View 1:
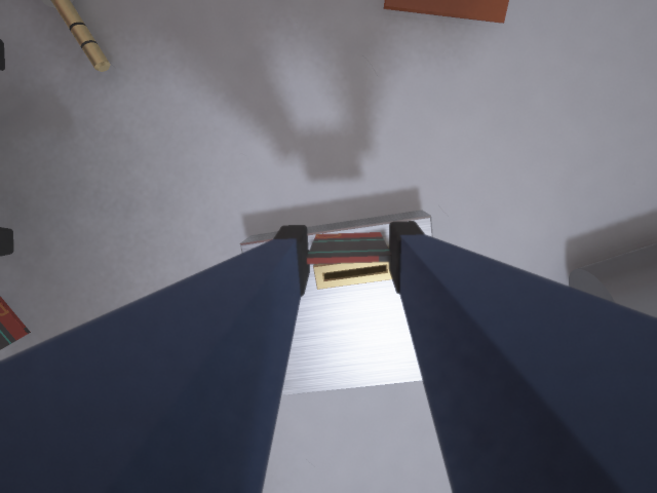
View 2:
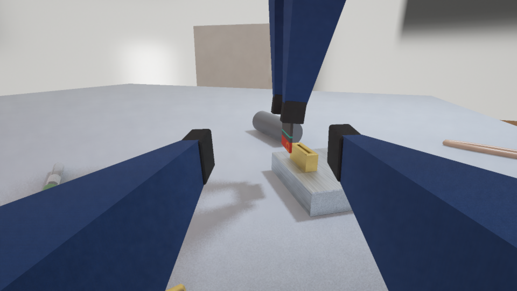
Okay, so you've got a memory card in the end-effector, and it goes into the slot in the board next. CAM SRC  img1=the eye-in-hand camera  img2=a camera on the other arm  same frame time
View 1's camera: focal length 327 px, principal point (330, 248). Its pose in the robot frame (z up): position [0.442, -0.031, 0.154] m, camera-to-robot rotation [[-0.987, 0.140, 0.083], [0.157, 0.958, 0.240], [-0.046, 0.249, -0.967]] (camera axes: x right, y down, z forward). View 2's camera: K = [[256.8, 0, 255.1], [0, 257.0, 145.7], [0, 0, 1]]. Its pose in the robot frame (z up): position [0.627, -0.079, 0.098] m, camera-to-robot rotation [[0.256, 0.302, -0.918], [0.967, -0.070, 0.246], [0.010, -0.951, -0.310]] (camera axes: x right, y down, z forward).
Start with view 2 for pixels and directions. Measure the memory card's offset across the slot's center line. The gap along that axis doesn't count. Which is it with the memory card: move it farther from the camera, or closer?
Move it farther from the camera, 7 mm.
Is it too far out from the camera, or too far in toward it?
Too far in toward the camera, 7 mm.
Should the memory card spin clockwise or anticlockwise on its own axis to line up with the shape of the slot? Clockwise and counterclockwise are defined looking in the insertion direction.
anticlockwise
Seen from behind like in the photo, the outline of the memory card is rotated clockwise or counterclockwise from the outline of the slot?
clockwise
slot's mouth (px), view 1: (354, 273)
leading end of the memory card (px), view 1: (348, 235)
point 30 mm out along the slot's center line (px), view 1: (357, 305)
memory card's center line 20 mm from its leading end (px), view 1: (348, 249)
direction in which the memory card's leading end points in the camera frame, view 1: [0.05, -0.25, 0.97]
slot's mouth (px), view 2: (303, 148)
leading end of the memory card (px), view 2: (286, 148)
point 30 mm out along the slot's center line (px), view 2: (306, 111)
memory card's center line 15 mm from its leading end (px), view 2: (287, 130)
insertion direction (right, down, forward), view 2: [-0.01, 0.95, 0.31]
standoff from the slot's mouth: 0.1 cm
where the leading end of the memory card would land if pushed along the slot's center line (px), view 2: (286, 149)
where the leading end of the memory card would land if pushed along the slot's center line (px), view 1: (348, 235)
